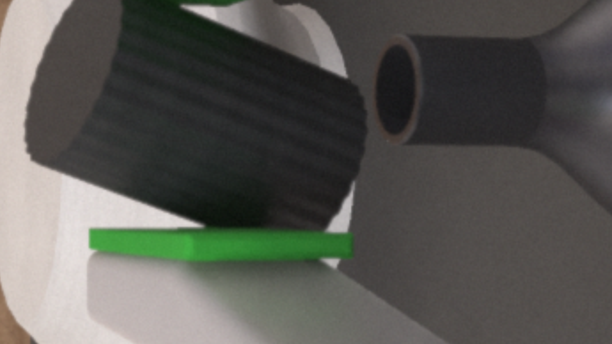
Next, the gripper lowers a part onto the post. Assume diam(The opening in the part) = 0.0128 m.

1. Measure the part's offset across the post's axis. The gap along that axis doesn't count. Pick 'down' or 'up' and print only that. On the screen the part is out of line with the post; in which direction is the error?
down

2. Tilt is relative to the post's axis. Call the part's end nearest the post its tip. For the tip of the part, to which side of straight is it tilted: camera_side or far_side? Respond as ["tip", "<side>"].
["tip", "far_side"]

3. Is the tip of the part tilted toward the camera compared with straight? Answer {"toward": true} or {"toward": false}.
{"toward": false}

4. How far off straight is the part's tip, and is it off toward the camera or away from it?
8°, away from the camera

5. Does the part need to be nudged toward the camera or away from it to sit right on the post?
Away from it

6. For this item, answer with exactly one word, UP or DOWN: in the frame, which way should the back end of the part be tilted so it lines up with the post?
DOWN

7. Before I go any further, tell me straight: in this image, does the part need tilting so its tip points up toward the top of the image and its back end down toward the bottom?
Yes

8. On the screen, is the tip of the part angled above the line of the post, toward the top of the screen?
No
